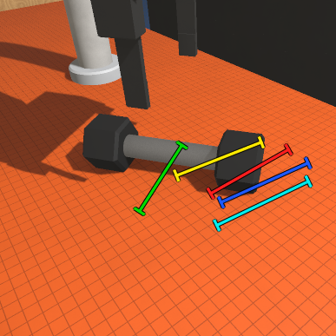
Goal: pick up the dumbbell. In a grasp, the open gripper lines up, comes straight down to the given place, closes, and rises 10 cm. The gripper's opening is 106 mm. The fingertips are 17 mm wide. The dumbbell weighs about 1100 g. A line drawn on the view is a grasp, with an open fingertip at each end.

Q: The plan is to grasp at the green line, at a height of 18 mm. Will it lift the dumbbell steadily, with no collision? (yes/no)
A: yes
